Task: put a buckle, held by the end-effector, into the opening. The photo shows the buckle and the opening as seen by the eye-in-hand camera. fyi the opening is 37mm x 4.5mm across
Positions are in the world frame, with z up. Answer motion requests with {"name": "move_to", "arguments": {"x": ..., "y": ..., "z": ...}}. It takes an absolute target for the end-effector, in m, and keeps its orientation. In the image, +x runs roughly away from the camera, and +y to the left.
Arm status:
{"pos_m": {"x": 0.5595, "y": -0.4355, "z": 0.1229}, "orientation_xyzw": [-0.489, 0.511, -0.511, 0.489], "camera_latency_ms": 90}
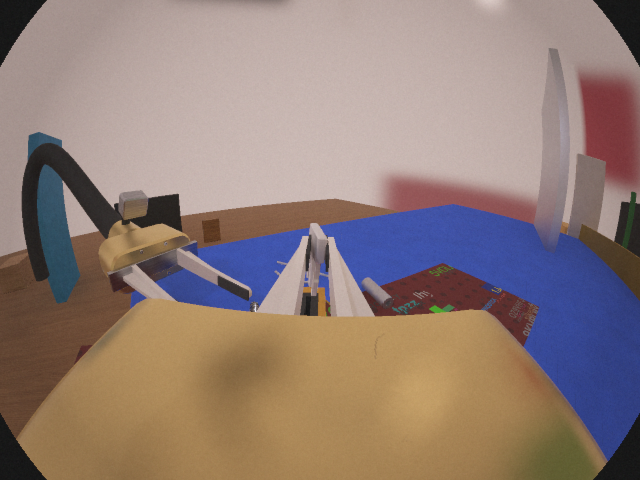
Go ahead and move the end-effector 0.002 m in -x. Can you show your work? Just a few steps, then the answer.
Now at {"x": 0.5595, "y": -0.4355, "z": 0.1229}
Move by {"x": -0.0020, "y": 0.0000, "z": 0.0000}
x: 0.5595 - 0.0020 = 0.5575
y: -0.4355 + 0.0000 = -0.4355
z: 0.1229 + 0.0000 = 0.1229
Final answer: {"name": "move_to", "arguments": {"x": 0.5575, "y": -0.4355, "z": 0.1229}}

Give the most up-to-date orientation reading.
[-0.489, 0.511, -0.511, 0.489]
